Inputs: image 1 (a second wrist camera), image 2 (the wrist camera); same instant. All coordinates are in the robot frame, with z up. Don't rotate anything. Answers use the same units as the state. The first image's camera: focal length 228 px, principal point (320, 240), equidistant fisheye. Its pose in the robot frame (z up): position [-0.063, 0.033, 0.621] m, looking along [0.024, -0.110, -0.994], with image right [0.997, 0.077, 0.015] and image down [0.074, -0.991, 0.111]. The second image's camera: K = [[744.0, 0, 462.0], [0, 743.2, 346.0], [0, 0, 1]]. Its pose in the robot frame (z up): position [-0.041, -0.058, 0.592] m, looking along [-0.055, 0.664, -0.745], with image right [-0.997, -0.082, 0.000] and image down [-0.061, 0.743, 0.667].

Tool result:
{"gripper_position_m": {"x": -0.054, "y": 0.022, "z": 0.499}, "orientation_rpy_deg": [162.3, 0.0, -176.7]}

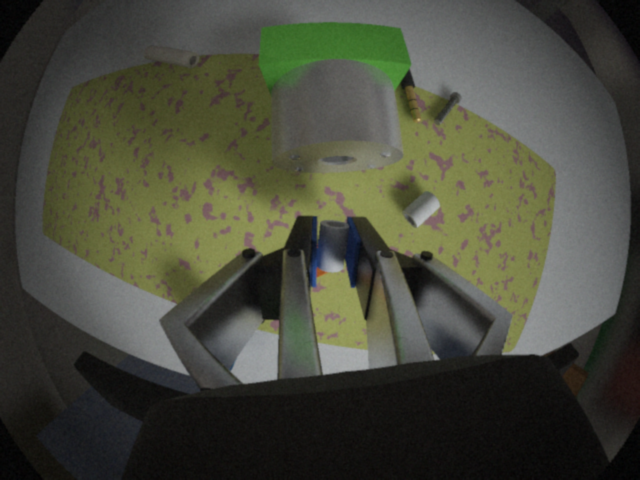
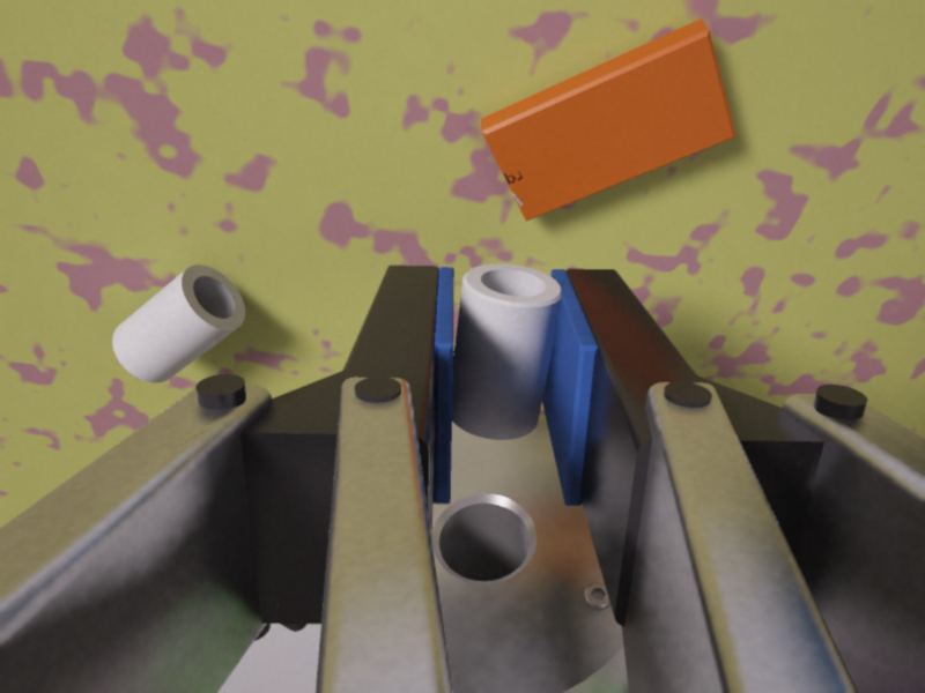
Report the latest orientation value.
[162.3, 0.0, -176.7]
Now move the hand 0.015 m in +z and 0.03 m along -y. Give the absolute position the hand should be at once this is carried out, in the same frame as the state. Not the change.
{"x": -0.054, "y": -0.008, "z": 0.514}
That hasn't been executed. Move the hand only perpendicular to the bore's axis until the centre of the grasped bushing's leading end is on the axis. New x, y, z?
{"x": -0.052, "y": 0.022, "z": 0.502}
